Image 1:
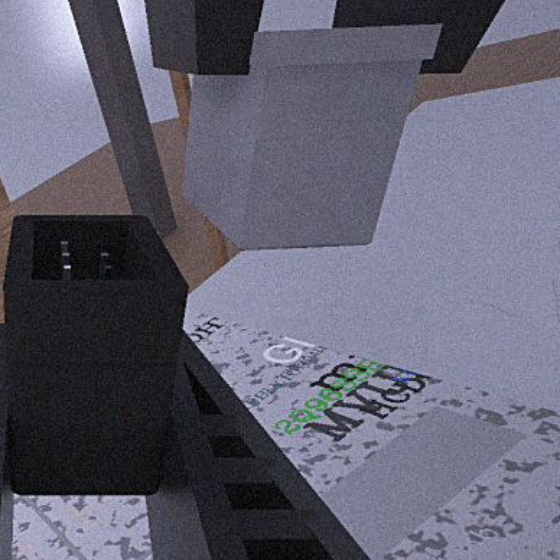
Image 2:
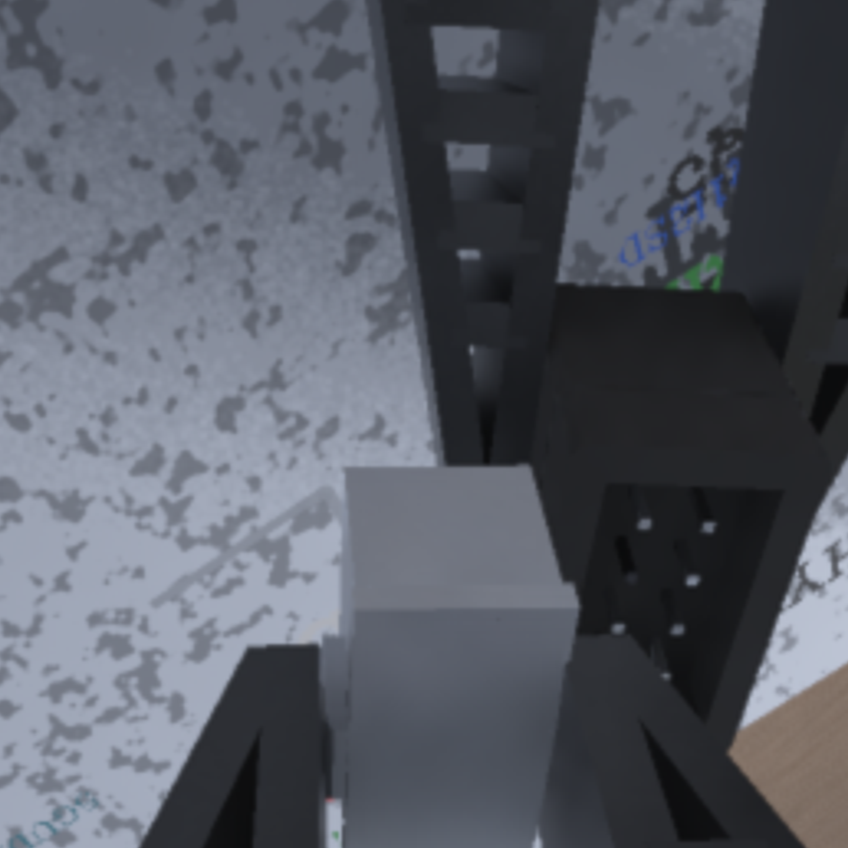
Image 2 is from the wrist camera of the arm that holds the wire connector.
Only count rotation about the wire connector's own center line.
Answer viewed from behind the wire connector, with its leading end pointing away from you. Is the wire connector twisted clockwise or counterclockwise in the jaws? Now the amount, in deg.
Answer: Clockwise, 2.8°

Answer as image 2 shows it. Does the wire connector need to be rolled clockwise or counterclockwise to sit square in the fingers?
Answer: Counterclockwise

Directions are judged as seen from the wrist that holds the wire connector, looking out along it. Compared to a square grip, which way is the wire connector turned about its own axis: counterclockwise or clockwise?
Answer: Clockwise

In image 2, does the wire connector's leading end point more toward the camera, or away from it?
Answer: Away

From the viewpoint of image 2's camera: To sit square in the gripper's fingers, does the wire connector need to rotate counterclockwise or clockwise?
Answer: Counterclockwise
